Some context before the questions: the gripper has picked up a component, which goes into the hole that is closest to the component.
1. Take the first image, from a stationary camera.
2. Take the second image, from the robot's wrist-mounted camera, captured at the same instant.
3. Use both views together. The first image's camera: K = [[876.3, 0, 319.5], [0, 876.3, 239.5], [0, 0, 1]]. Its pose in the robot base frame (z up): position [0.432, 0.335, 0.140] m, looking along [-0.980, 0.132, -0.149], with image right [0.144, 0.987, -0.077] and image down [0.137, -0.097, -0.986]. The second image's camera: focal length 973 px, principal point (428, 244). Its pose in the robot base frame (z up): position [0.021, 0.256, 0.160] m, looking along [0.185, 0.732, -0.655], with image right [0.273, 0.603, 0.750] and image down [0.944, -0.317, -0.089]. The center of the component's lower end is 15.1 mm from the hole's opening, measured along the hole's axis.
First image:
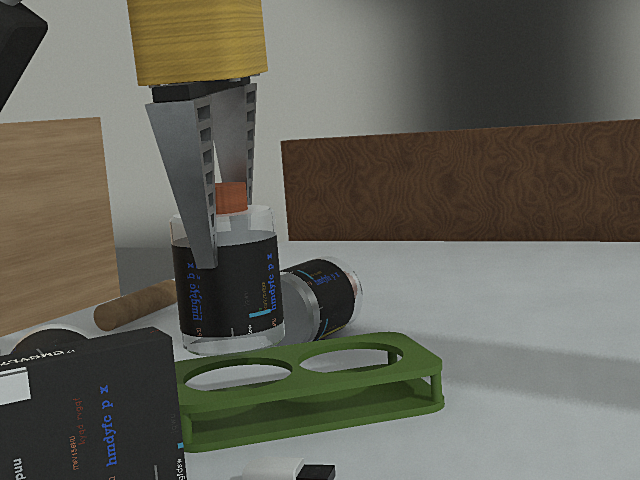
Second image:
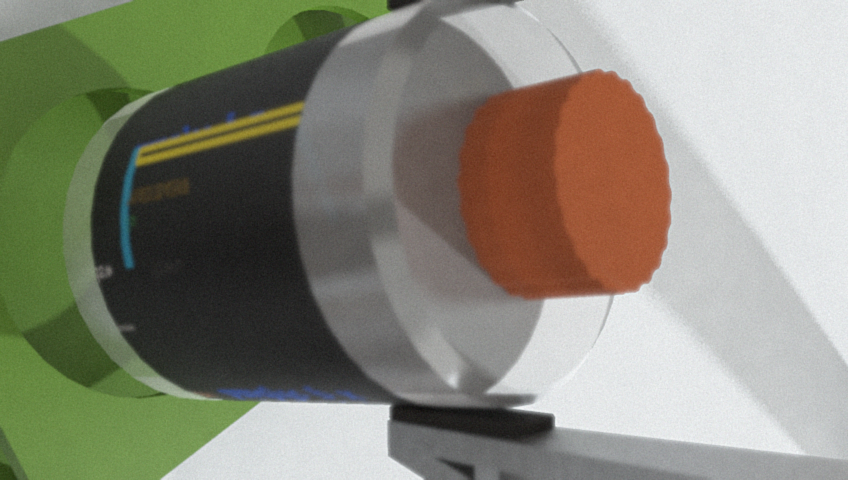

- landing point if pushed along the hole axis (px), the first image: (237, 374)
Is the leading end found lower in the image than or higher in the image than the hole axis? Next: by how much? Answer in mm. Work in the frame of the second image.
1.7 mm lower
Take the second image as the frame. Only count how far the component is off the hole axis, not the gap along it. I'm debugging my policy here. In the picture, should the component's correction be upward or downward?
Upward
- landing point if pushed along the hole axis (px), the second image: (145, 251)
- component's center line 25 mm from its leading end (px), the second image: (309, 227)
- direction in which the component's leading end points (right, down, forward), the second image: [-0.75, 0.09, 0.66]
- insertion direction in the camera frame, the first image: [0.08, 0.99, 0.15]
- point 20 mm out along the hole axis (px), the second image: (219, 229)
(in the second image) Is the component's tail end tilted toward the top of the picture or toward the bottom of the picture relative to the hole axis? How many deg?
0 degrees
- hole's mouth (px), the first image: (238, 373)
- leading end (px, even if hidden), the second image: (200, 243)
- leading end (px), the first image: (234, 343)
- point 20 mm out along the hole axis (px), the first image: (234, 331)
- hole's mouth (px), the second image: (145, 241)
